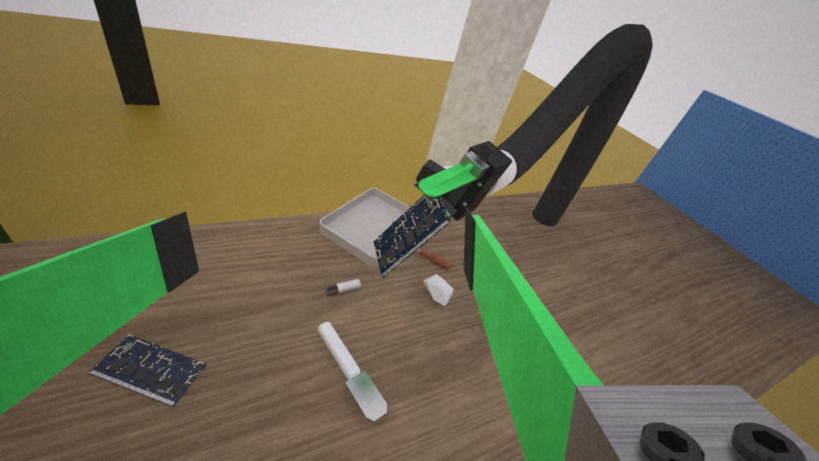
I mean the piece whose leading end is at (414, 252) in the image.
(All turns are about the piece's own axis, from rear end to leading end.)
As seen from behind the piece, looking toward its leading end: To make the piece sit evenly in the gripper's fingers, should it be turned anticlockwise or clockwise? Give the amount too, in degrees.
18 degrees clockwise
